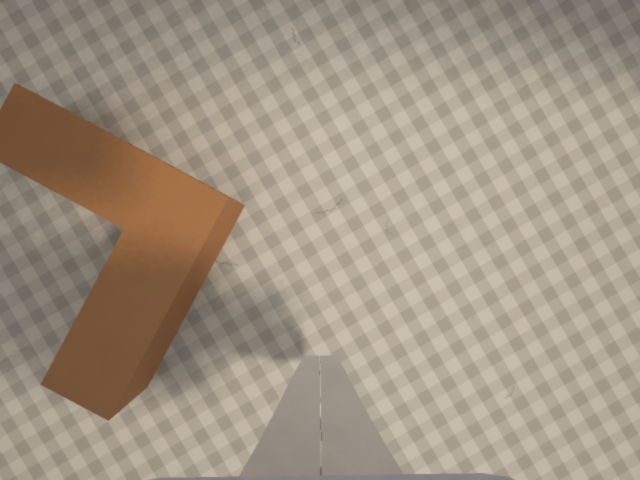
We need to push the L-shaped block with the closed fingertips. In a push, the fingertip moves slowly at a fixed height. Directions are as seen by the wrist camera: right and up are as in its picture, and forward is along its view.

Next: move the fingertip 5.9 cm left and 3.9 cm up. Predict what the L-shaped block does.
It slides along with almost no turn.

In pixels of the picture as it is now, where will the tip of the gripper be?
(145, 253)

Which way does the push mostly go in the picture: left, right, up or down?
left
